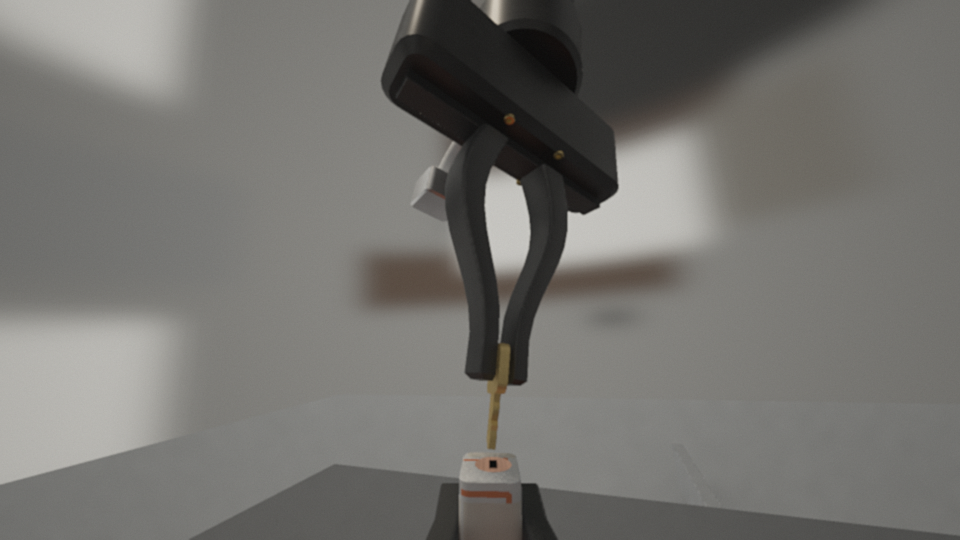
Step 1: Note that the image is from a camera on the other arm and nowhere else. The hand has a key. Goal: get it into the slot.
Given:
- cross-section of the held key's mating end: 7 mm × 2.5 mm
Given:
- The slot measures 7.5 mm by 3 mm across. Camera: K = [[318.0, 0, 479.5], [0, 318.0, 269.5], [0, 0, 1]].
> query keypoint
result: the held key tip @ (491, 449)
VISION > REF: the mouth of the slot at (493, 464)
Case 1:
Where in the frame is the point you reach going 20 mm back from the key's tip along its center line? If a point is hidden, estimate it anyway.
(496, 389)

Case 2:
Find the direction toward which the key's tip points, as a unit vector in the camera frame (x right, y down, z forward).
[-0.11, 0.91, -0.40]

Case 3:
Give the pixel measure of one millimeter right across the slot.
2.8

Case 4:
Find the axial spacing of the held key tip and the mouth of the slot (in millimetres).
5.3

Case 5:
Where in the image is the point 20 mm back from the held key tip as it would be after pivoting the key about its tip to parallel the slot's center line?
(491, 390)

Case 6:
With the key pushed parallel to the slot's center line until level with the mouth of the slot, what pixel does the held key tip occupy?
(491, 465)

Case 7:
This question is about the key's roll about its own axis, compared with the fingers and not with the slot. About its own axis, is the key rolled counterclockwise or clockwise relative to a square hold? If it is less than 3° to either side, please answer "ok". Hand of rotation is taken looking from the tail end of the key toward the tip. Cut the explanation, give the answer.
Clockwise

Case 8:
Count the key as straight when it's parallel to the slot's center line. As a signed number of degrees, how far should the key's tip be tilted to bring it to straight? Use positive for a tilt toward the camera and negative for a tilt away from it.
-13°

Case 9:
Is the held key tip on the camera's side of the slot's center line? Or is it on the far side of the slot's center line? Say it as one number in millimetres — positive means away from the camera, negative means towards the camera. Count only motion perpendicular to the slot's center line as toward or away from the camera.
-1.2

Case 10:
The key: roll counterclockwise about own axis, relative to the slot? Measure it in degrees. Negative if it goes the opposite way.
+12
